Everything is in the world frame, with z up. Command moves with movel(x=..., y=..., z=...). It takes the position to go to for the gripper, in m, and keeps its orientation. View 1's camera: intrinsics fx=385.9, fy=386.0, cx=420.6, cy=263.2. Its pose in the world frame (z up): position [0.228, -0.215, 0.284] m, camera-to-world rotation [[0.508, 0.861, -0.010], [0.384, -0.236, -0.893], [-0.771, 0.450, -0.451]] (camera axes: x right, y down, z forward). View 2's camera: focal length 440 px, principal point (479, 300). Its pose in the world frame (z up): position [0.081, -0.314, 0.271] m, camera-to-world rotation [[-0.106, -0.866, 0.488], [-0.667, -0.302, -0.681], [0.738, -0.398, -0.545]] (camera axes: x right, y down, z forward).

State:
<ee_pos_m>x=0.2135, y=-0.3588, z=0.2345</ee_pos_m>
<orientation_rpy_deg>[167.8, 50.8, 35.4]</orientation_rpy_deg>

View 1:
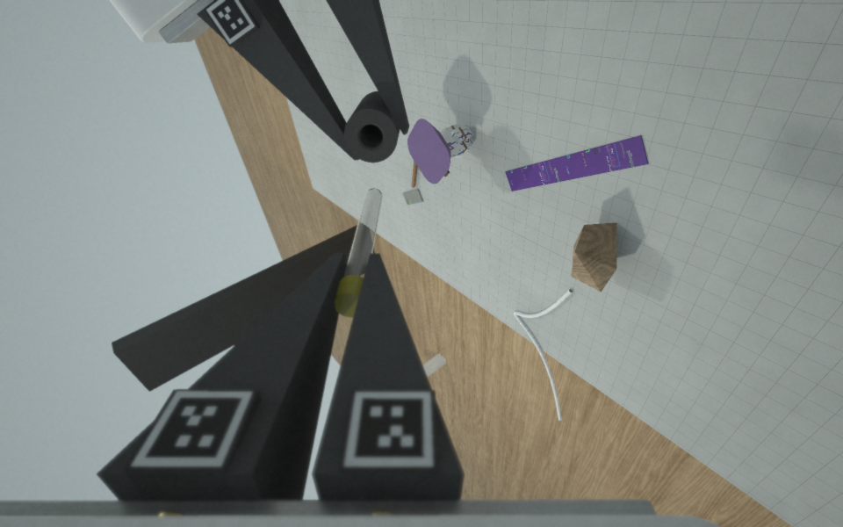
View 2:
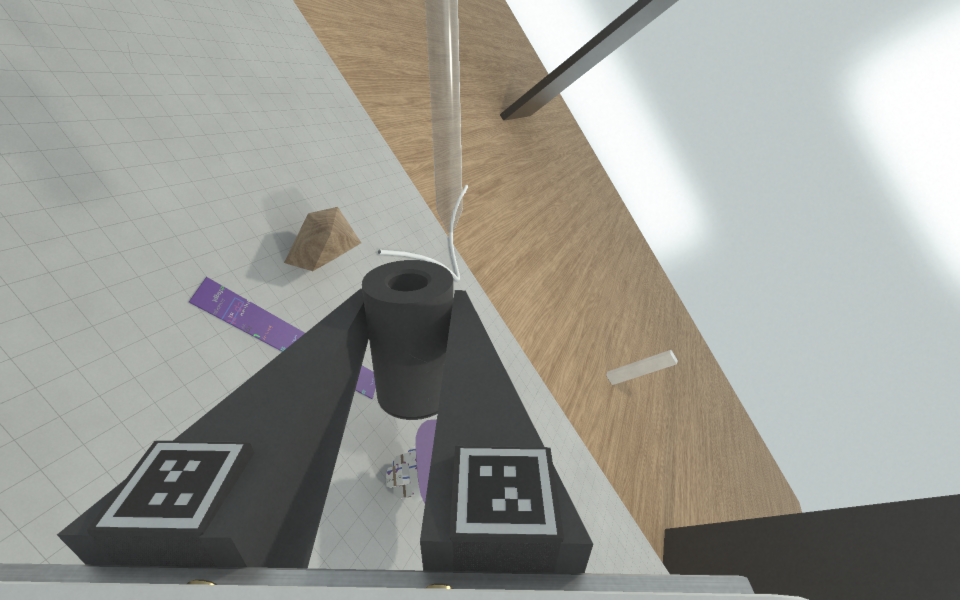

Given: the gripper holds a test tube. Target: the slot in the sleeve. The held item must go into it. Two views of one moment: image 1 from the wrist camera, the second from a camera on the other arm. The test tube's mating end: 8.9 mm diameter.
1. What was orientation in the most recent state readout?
[167.8, 50.8, 35.4]
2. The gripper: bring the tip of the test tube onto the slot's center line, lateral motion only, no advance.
movel(x=0.1937, y=-0.3404, z=0.2323)
